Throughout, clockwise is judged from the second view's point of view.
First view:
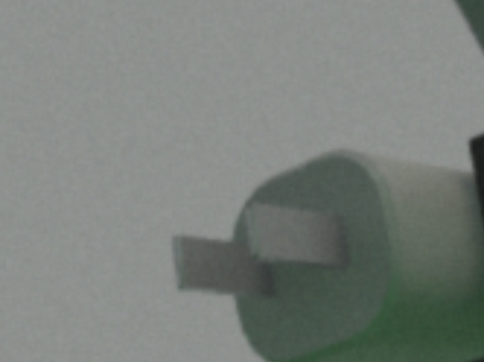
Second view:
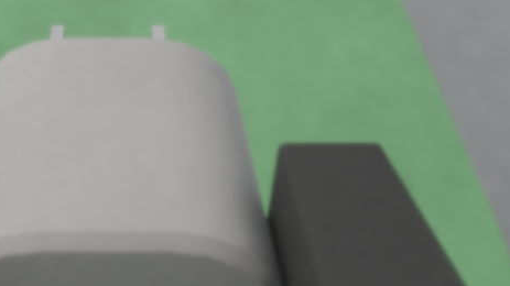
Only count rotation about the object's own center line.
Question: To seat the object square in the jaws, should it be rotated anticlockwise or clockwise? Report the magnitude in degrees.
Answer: 0°
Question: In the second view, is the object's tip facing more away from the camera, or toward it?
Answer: Away
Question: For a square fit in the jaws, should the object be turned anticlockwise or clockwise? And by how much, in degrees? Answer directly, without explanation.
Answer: 0°
